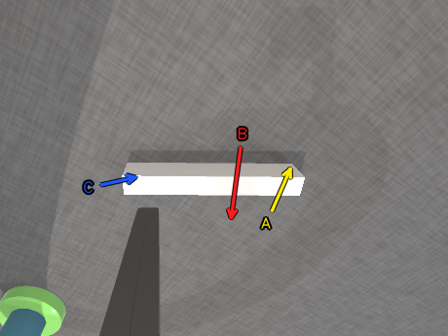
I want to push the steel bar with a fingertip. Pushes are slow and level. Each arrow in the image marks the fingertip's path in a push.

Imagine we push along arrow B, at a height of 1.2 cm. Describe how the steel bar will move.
It slides, and turns clockwise by about 40° (seen from above).
